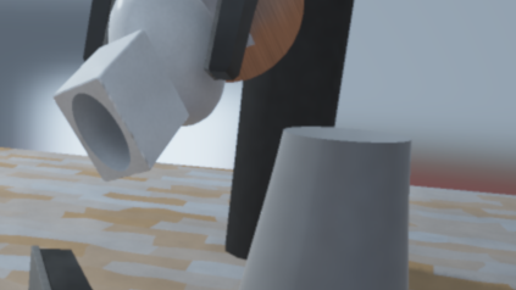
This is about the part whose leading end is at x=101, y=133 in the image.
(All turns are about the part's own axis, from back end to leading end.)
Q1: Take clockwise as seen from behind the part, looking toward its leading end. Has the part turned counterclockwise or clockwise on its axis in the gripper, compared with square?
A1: Clockwise
